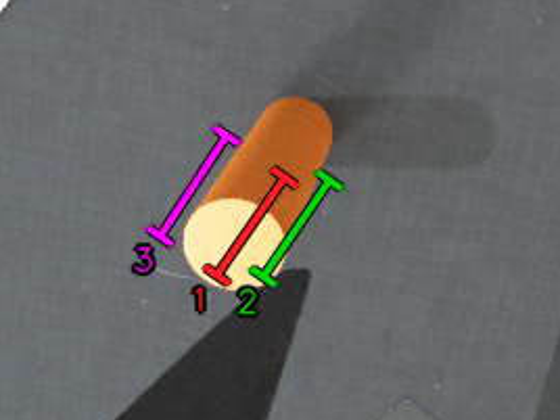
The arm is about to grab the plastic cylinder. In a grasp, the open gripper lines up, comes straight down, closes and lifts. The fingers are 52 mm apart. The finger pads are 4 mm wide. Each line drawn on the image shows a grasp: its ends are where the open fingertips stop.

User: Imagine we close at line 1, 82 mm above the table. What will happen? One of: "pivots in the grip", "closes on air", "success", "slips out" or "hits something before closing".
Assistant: success
